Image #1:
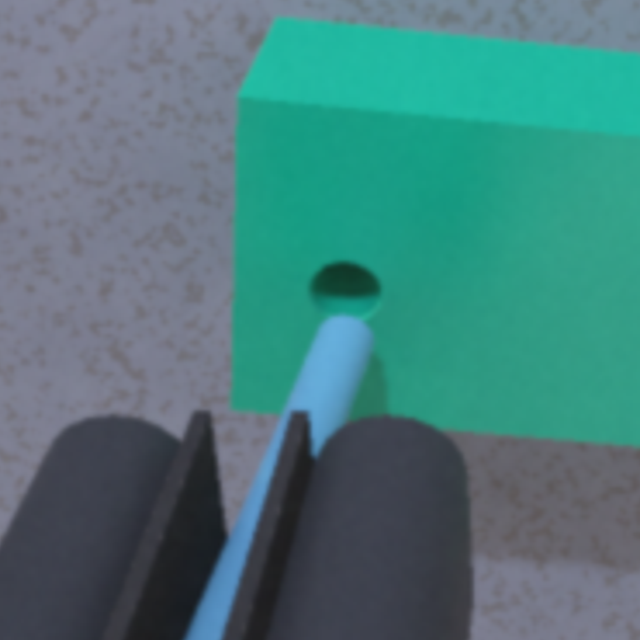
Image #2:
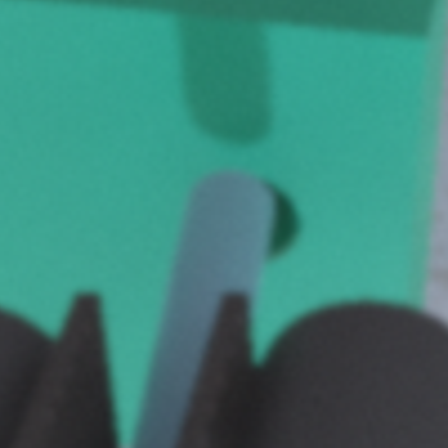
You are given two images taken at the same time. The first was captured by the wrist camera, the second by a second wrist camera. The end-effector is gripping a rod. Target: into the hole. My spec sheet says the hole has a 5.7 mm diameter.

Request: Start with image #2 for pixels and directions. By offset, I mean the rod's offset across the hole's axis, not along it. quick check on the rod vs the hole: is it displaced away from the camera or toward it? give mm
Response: toward the camera, 3 mm
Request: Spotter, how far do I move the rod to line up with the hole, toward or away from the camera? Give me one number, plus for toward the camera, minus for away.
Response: -3 mm
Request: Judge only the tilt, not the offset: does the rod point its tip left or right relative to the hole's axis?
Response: left
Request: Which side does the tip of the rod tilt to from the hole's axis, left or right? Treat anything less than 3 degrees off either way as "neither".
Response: left
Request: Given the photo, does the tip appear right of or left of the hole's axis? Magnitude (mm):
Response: left, 1 mm
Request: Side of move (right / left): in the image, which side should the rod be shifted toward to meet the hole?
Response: Right
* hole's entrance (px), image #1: [345, 292]
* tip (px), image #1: [346, 339]
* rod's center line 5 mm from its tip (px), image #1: [328, 383]
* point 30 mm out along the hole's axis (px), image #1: [255, 614]
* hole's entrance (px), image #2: [246, 221]
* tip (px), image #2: [229, 205]
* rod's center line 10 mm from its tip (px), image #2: [202, 344]
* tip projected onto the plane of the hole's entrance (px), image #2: [238, 178]
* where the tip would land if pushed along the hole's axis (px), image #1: [350, 321]
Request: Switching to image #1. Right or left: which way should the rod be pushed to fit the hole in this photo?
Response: It should be pushed to the left.
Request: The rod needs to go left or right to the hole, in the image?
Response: Left
